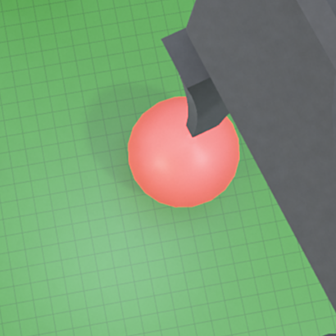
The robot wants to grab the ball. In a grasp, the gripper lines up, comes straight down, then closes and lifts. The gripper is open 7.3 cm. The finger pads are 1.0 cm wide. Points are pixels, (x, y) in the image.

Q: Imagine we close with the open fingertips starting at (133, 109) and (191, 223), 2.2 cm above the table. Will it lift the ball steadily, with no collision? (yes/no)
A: yes
